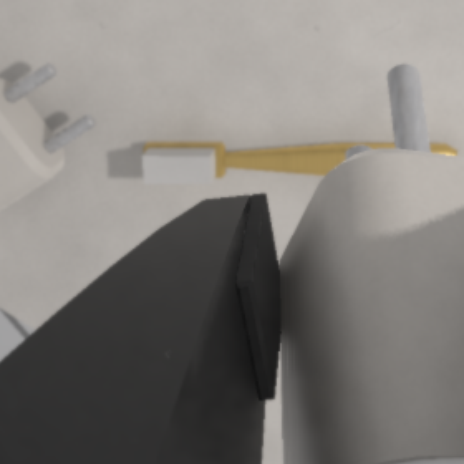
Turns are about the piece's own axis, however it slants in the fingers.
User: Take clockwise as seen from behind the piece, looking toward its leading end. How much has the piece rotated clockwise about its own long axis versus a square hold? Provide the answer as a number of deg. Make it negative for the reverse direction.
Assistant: 23

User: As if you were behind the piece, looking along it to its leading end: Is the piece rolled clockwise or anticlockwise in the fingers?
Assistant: clockwise

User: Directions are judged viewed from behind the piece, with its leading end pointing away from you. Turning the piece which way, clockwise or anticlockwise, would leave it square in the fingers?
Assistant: anticlockwise
